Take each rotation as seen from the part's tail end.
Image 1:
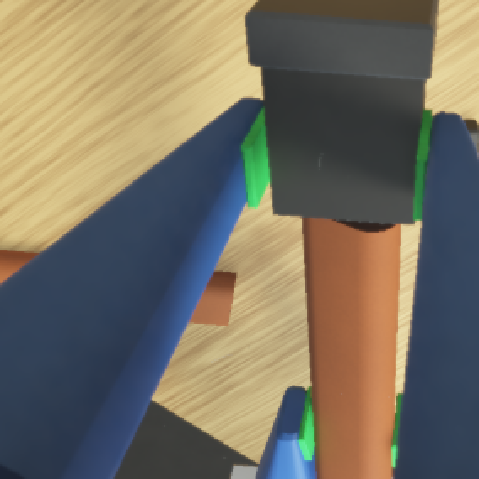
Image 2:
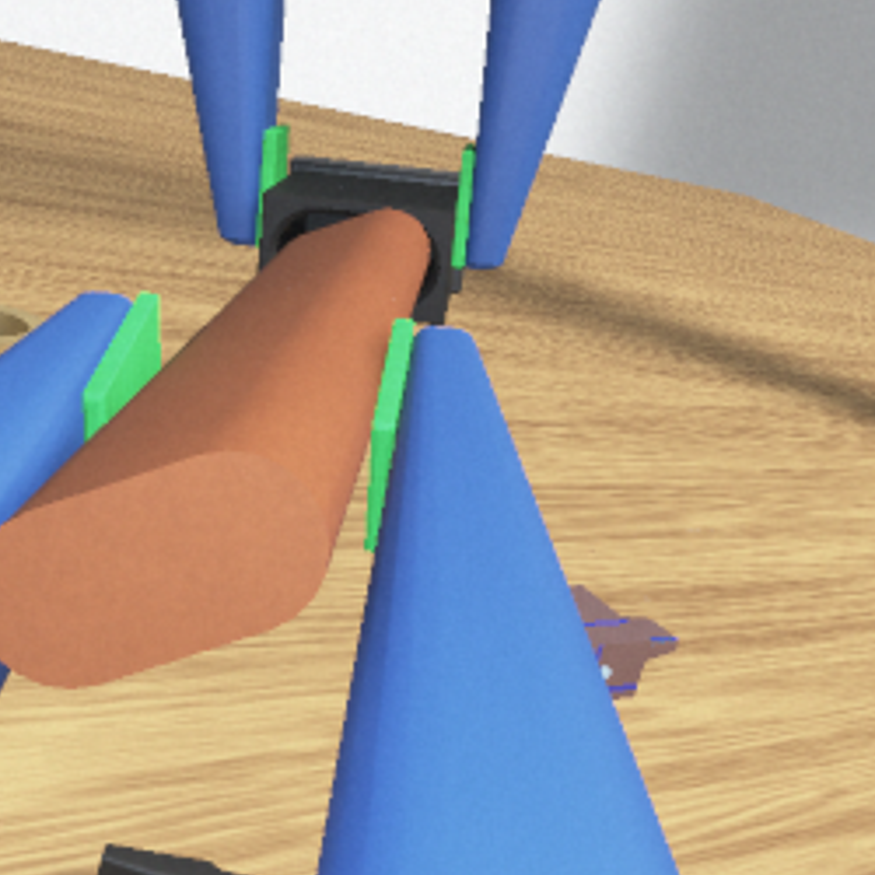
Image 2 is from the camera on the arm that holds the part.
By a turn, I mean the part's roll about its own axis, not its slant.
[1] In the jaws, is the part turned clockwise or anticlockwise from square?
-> Anticlockwise
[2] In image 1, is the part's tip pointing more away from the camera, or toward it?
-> Toward
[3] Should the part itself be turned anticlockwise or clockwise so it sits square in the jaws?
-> Clockwise
